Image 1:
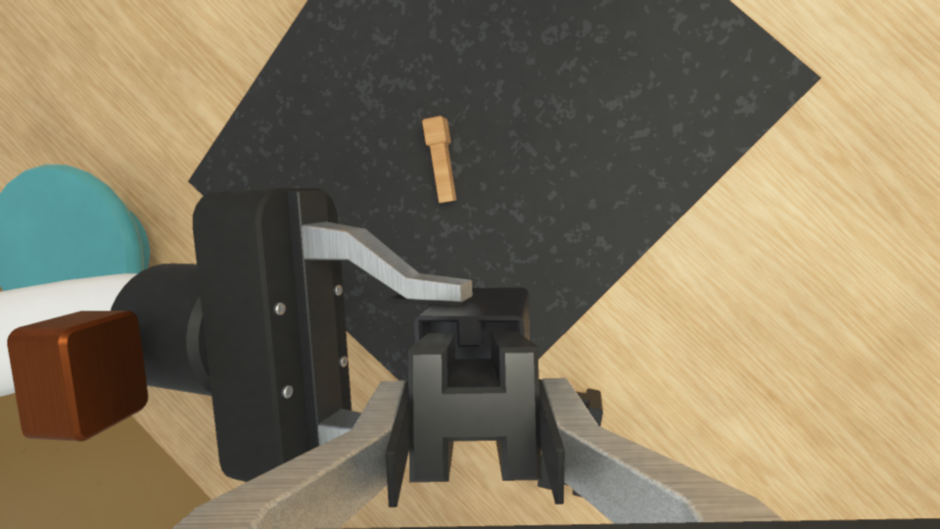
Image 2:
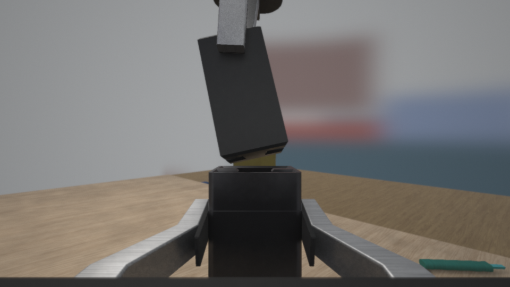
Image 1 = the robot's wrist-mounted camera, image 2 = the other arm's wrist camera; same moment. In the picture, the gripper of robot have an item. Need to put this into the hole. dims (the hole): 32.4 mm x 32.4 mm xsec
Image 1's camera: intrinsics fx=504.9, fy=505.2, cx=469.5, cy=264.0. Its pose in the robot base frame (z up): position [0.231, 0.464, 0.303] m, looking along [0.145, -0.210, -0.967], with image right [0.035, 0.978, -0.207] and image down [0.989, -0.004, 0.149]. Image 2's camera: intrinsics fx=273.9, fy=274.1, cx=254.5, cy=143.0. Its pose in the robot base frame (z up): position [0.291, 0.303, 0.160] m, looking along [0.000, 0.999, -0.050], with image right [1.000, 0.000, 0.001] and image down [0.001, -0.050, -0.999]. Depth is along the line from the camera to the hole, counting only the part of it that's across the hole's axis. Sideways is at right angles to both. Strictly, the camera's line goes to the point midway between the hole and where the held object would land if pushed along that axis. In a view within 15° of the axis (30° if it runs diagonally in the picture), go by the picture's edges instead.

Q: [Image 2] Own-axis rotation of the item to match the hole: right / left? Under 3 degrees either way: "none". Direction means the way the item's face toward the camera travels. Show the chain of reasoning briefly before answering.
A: Across its leading end, its midline runs from [227, 161] to [283, 149]
Matched to the hole, that would run from [227, 161] to [283, 149]
So it's rolled about 0°
Answer: none

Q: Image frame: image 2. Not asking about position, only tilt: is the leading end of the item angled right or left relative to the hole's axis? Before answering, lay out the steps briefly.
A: Leading end at [255, 155]
50 mm back along its center line: [234, 57]
If it were straight, that would be at [255, 48]
The difference has a component of 21.9 px left
At about 2.07 px/mm, that's 21.9 / 2.07 = 10.6 mm
Its rear end leans asin(10.6 / 50) = 12° that way, so its leading end points right
Answer: Right

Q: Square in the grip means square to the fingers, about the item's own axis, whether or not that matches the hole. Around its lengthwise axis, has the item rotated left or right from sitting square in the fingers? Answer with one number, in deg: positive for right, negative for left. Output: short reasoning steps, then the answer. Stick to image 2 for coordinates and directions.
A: Across its leading end, its midline runs from [227, 161] to [283, 149]
Square in the fingers, that would run from [227, 161] to [283, 149]
So it's rolled about 0°
Answer: 0

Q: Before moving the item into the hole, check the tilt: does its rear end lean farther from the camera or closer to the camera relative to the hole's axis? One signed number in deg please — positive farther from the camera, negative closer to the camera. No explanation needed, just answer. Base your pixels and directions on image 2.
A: +9

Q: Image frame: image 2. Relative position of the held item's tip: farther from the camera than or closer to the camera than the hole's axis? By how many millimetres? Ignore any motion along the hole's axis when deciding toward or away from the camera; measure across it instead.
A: Farther, 2.1 mm

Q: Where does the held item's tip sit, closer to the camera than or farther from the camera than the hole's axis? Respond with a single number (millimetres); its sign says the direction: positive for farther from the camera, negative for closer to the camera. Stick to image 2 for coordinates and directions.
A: +2.1
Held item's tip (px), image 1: [473, 376]
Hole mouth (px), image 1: [469, 369]
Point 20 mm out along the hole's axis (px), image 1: [460, 392]
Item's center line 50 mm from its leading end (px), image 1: [474, 409]
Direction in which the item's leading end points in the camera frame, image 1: [0.00, 0.07, 1.00]
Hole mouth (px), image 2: [255, 168]
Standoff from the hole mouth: 6.0 mm
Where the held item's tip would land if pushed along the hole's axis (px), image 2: [255, 168]
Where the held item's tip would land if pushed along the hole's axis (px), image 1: [476, 369]
